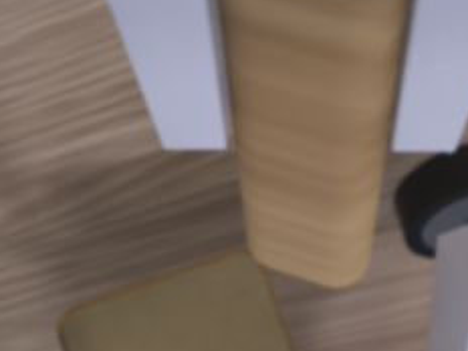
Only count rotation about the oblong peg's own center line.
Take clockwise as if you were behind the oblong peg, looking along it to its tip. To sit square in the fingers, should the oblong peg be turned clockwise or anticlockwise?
Anticlockwise
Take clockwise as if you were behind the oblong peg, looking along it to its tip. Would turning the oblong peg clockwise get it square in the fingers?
No
